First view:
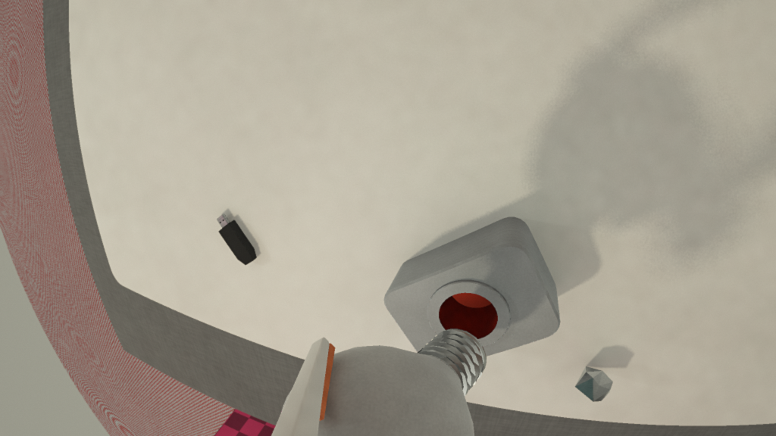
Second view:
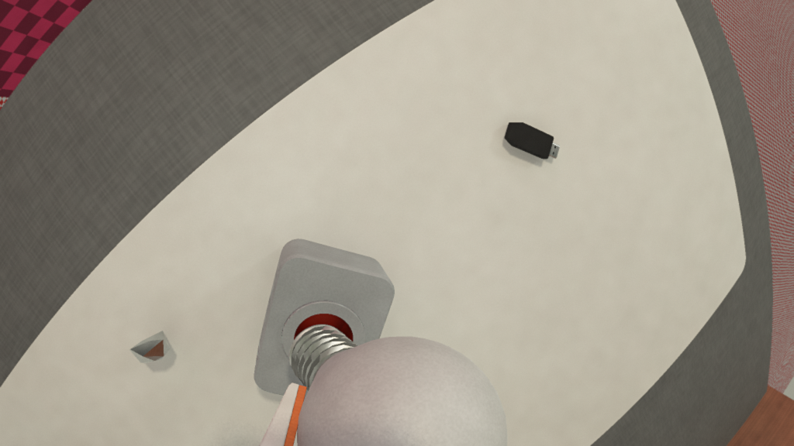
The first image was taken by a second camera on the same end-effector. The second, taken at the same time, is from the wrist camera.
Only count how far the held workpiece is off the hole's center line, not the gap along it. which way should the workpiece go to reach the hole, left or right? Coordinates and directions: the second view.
right

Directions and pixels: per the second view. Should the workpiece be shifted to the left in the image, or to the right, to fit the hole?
It should be shifted to the right.

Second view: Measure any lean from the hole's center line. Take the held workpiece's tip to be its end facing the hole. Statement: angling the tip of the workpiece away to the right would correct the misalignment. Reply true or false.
true

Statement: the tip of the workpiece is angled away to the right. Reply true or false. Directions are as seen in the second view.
false

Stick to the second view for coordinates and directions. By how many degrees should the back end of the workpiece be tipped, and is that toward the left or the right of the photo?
20.2°, toward the left.

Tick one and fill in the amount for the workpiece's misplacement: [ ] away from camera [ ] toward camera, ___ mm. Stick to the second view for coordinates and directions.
Toward camera, 5.1 mm
